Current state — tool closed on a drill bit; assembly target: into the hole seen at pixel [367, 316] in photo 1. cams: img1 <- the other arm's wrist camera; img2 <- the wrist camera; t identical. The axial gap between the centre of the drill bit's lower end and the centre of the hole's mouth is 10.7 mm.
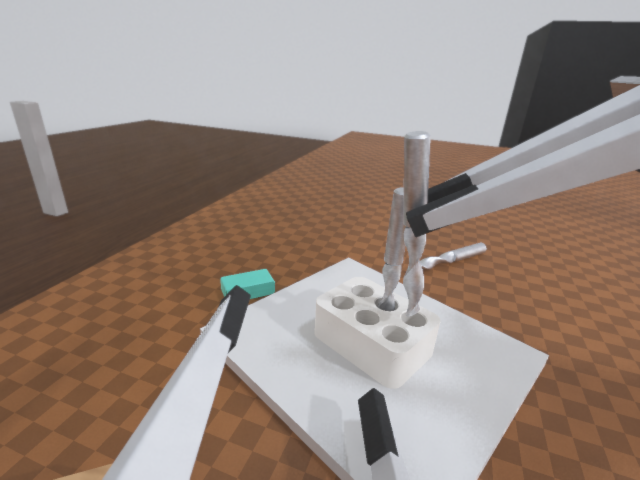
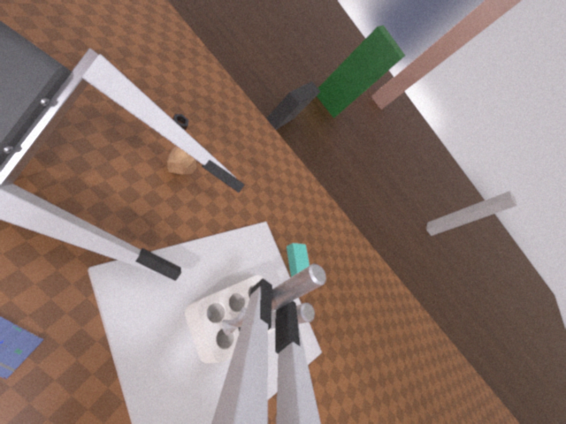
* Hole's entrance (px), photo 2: [237, 302]
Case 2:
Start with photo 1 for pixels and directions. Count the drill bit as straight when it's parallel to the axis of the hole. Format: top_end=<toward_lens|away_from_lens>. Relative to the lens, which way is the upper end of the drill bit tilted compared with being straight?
top_end=toward_lens
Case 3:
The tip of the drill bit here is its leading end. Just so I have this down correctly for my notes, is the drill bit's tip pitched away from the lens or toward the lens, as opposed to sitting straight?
Away
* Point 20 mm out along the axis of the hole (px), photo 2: [249, 298]
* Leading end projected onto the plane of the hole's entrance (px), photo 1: [409, 325]
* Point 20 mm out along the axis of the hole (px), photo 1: [371, 289]
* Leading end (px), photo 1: [412, 311]
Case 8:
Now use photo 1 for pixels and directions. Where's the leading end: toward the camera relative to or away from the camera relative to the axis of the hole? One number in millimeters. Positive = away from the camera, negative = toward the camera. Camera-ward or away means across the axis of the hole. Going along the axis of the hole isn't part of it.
-0.7
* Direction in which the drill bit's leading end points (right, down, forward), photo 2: [-0.60, 0.53, 0.61]
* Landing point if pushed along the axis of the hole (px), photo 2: [219, 329]
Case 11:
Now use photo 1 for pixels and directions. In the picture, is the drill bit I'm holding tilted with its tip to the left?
No
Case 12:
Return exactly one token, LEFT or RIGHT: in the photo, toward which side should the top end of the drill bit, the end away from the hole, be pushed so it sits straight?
RIGHT
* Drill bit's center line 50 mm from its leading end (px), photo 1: [414, 237]
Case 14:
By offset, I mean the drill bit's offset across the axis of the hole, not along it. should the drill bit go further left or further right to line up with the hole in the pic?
further left
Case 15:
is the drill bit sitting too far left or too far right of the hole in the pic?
too far right
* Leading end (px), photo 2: [225, 327]
